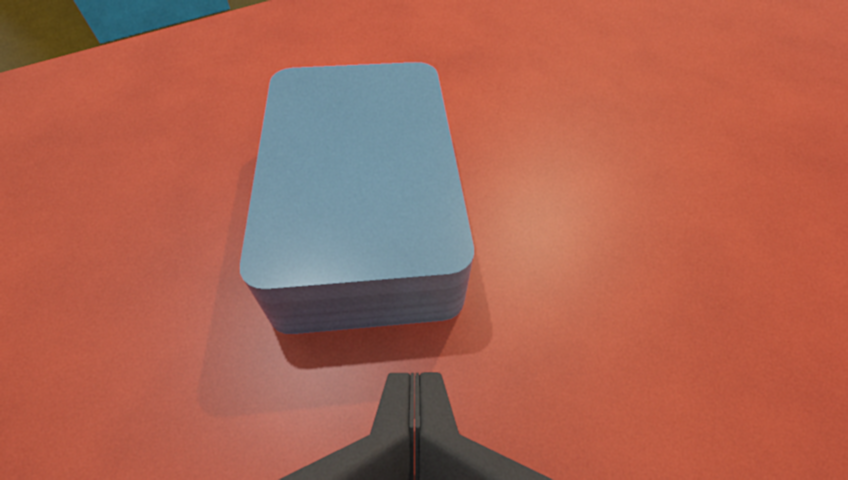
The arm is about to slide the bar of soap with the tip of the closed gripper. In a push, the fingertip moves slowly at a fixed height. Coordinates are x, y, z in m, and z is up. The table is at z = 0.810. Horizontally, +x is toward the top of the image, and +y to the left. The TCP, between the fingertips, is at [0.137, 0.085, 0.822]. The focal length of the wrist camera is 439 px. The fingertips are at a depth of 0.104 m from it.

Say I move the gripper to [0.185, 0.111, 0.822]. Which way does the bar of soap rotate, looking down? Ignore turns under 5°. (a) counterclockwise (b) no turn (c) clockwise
c
